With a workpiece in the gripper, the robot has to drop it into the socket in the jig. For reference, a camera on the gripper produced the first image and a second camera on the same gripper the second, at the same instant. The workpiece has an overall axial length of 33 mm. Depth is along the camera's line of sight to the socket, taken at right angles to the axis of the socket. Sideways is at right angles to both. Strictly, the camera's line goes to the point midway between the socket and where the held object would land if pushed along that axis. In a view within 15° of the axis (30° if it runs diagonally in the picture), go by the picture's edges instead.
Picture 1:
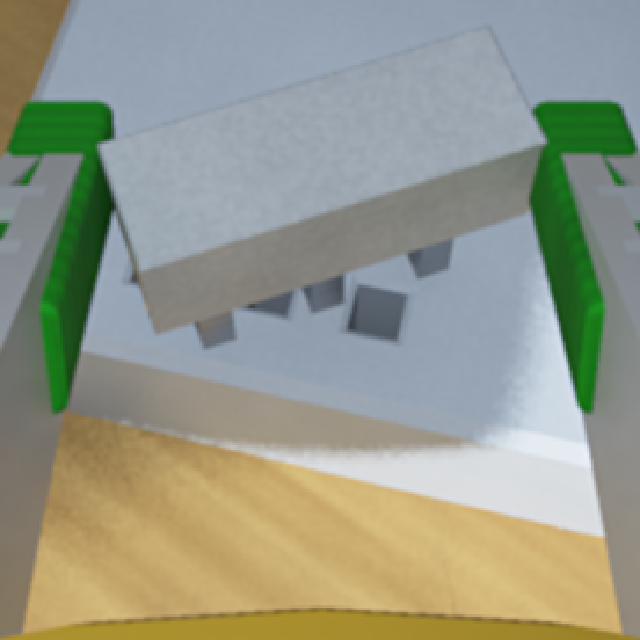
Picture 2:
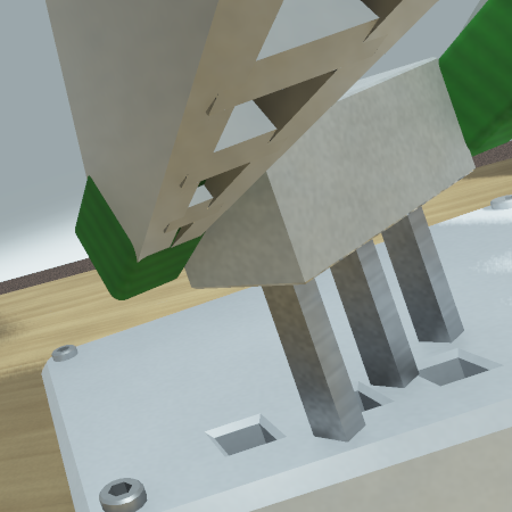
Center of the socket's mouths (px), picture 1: (268, 285)
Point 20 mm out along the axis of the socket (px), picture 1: (261, 198)
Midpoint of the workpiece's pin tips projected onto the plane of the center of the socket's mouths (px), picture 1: (322, 296)
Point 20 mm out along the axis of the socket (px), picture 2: (287, 233)
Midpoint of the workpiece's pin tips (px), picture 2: (394, 379)
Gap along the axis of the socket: 0 mm
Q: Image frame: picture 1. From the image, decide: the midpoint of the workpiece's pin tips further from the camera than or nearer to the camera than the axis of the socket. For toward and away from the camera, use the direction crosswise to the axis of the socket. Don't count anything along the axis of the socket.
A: Nearer
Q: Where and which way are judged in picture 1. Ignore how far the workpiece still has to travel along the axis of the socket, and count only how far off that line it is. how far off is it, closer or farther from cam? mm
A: closer, 2 mm
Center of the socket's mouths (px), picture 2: (345, 400)
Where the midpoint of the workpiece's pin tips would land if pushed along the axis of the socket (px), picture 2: (396, 383)
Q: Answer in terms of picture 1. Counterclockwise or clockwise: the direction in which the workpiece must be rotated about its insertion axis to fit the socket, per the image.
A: clockwise
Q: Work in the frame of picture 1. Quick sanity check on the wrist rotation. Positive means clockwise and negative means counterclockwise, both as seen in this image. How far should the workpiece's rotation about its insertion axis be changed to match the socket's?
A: 33°
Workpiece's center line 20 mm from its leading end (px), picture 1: (322, 208)
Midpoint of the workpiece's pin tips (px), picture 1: (322, 294)
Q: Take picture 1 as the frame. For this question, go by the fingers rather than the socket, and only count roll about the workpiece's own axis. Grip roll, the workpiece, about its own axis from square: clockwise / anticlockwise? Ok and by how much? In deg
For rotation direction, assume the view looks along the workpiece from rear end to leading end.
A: 20 deg anticlockwise
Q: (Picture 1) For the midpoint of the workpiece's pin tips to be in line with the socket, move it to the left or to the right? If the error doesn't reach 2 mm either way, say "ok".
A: Left
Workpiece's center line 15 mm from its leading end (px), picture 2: (351, 254)
